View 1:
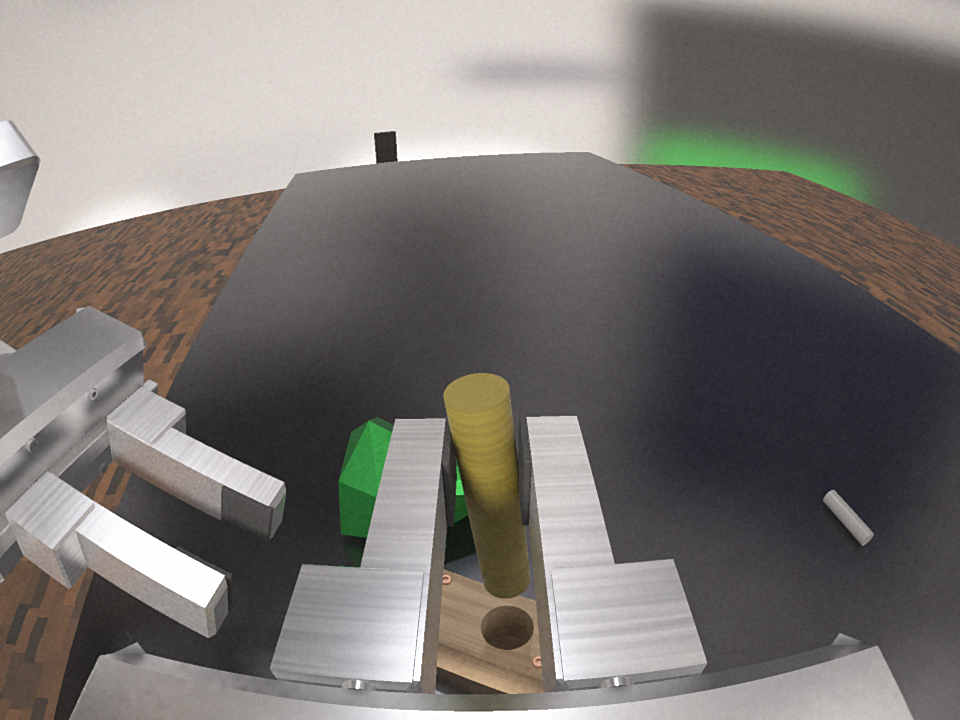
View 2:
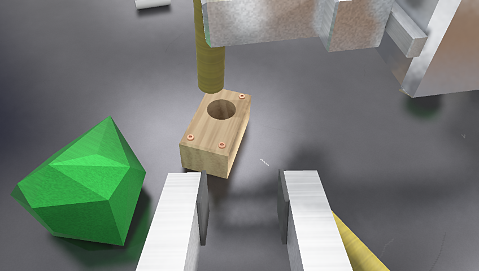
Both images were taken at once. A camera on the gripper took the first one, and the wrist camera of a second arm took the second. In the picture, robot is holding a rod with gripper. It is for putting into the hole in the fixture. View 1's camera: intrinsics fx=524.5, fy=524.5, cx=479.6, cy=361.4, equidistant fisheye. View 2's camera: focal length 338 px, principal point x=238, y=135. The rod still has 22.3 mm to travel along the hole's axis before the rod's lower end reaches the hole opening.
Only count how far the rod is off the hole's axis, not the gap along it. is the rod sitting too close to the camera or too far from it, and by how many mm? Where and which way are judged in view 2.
too close to the camera, 1 mm
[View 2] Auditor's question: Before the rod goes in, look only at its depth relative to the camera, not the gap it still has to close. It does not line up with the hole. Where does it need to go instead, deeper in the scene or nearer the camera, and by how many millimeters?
Deeper in the scene, 1 mm
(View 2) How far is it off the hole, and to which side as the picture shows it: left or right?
7 mm to the left
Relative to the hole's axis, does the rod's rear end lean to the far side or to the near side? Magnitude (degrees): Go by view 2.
6 degrees to the near side
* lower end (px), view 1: x=506, y=579
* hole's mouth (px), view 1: x=507, y=627
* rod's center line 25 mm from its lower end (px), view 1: x=499, y=533
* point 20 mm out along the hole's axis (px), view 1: x=508, y=598
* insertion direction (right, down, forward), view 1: [0.02, 0.85, 0.52]
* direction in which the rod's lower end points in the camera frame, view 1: [0.13, 0.84, 0.52]
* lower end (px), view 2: x=210, y=84
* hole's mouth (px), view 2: x=221, y=109
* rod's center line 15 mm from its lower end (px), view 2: x=210, y=65
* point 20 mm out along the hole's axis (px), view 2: x=221, y=86
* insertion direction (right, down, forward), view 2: [-0.04, 0.66, 0.75]
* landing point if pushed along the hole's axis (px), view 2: x=211, y=110
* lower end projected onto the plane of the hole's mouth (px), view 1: x=506, y=612
